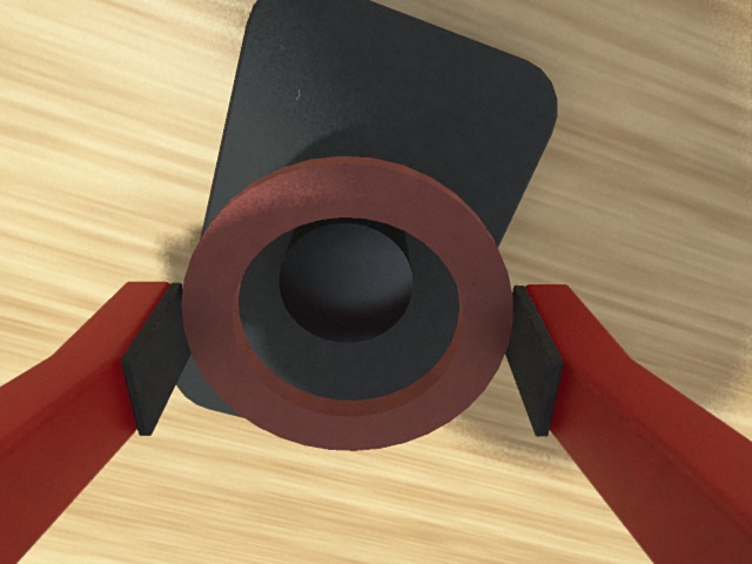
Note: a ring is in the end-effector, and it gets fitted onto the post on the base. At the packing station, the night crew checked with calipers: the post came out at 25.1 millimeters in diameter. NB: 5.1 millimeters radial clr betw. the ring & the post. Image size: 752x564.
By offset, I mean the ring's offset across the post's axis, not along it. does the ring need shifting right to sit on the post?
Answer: no
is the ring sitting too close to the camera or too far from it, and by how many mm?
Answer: too close to the camera, 2.9 mm
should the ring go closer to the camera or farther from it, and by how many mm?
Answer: farther from the camera, 2.9 mm
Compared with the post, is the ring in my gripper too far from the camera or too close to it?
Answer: It's too close to the camera.
